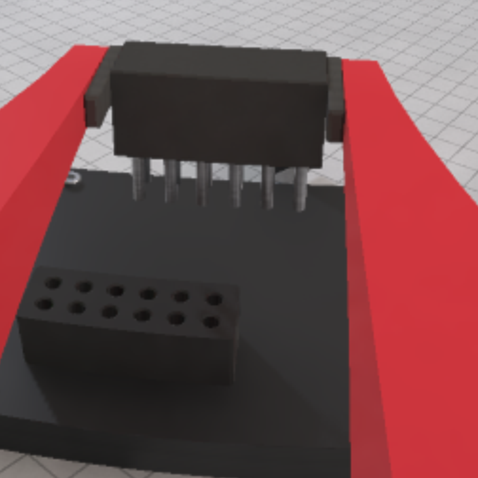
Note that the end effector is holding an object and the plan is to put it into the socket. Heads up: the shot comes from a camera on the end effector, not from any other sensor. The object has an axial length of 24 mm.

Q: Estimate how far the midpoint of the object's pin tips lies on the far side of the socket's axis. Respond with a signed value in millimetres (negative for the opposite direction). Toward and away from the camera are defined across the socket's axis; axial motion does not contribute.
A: 15.0
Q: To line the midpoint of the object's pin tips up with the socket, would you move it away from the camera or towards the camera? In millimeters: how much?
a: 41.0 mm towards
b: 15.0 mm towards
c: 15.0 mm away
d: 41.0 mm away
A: b
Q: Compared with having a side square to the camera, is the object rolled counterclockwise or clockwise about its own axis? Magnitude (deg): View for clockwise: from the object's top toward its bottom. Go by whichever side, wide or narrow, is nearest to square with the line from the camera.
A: clockwise, 5.3°
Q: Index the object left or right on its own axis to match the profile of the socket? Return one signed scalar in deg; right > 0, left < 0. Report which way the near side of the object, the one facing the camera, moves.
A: 0.0
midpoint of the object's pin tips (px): (220, 194)
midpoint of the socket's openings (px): (129, 302)
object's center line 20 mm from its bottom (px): (221, 85)
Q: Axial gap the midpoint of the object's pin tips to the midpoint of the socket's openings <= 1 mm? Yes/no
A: no
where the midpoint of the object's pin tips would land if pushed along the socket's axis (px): (219, 241)
